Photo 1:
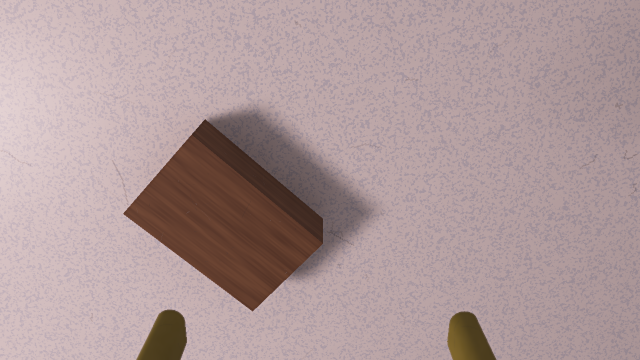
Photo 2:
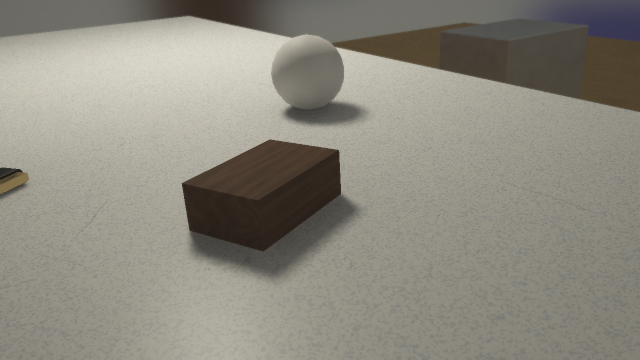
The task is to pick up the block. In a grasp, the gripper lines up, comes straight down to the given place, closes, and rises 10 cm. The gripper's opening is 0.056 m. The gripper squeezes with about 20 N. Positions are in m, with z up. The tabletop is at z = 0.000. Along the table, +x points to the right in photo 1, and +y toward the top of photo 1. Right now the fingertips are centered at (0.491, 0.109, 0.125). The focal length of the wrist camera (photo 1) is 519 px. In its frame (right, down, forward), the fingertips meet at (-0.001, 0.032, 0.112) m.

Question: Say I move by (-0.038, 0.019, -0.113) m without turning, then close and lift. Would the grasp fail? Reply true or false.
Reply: true

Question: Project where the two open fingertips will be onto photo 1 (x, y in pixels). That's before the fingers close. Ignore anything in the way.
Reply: (157, 117) and (294, 118)
